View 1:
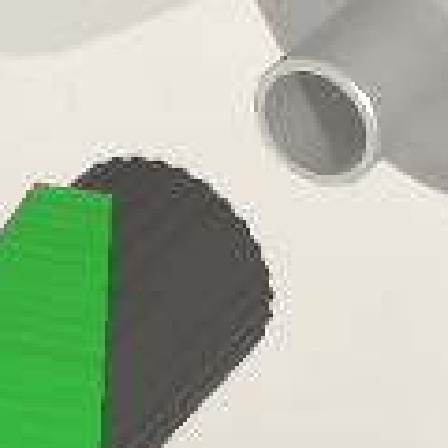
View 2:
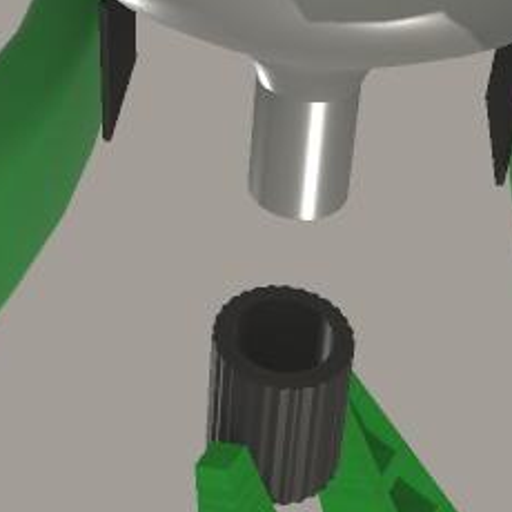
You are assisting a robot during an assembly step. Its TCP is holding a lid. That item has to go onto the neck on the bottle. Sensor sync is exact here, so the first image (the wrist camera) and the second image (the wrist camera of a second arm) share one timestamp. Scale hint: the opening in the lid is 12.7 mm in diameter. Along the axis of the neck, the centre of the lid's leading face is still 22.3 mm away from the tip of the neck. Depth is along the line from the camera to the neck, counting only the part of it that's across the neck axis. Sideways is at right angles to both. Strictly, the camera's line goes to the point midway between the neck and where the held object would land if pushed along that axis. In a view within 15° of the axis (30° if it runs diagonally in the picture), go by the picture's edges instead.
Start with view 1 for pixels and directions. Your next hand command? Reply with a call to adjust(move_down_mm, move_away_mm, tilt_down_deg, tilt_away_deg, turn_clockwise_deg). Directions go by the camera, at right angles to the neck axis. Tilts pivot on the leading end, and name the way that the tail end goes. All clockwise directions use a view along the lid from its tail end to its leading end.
adjust(0.0, 0.0, 0, 0, 0)
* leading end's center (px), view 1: (167, 262)
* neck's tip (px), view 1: (314, 124)
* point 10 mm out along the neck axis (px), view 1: (252, 182)
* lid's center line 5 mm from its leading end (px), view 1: (129, 298)
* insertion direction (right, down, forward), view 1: [0.44, -0.47, 0.77]
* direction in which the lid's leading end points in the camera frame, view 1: [0.44, -0.47, 0.77]
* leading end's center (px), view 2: (283, 334)
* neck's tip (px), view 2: (297, 189)
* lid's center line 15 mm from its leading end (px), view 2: (275, 421)
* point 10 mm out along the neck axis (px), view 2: (291, 256)
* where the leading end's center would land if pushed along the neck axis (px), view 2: (297, 189)
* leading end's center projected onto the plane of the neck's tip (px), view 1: (314, 124)
